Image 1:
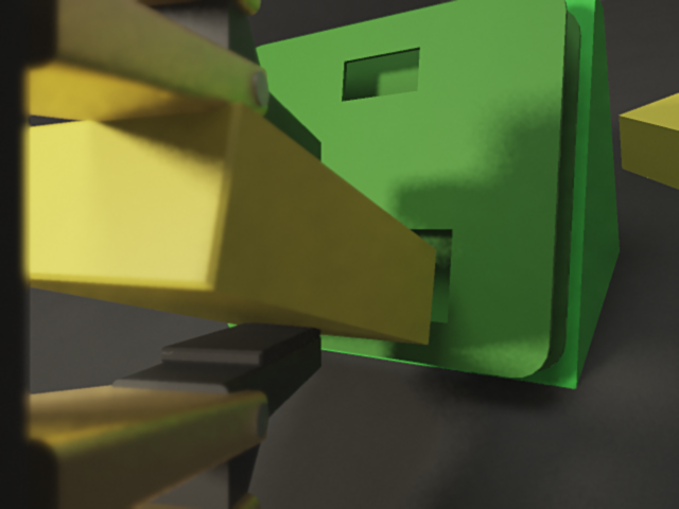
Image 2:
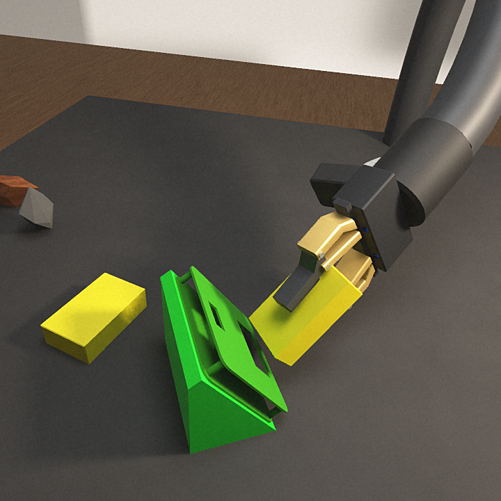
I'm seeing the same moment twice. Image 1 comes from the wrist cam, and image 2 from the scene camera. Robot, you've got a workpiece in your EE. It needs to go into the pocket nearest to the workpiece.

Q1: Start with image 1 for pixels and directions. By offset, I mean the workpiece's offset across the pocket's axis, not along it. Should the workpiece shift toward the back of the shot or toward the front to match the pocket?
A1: Toward the back

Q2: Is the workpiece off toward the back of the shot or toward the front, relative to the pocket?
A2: Toward the front

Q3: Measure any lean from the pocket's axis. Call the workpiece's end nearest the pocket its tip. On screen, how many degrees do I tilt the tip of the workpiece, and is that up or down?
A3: 9°, up

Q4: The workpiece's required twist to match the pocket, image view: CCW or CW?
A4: CW

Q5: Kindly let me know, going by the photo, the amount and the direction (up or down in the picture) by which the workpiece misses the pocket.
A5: Down, 5.5 mm

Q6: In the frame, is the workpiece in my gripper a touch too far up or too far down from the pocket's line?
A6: down

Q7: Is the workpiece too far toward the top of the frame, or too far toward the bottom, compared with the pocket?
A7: Too far toward the bottom

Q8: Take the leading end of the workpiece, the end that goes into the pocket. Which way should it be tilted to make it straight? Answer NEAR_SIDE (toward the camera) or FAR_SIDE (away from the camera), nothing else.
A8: NEAR_SIDE

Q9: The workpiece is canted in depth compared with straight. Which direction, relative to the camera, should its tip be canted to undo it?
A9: Toward the camera

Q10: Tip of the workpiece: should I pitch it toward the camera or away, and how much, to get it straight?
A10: Toward, 8°
